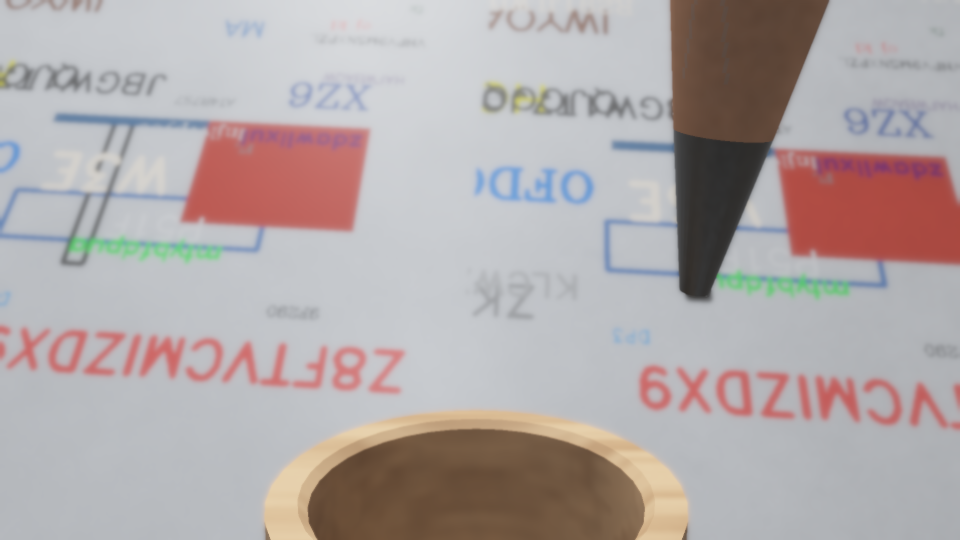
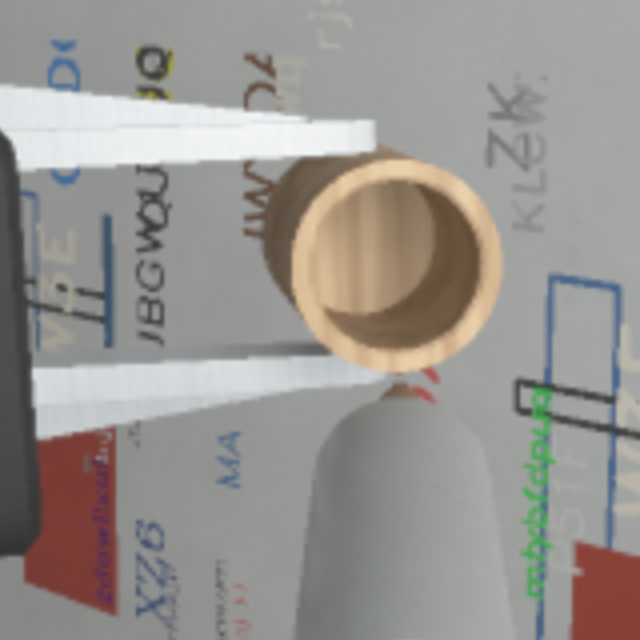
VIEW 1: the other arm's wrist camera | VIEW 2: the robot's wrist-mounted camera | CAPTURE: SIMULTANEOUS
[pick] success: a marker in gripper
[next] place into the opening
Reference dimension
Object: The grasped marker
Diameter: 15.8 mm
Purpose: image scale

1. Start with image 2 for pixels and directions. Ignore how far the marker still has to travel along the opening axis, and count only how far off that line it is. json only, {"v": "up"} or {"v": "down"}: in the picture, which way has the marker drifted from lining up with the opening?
{"v": "down"}

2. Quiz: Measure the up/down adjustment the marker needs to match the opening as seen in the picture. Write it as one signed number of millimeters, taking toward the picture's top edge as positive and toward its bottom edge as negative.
+11 mm

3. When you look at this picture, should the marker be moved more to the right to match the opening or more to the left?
right

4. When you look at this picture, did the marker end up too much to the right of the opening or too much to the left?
left

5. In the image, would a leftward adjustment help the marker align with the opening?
No

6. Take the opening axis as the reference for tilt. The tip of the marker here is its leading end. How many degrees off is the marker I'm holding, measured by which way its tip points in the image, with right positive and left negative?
9.2°

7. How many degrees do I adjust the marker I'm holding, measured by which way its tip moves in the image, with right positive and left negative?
-9.2°

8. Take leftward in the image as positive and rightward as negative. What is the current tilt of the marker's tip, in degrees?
-9.2°

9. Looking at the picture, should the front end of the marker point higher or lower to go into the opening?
lower
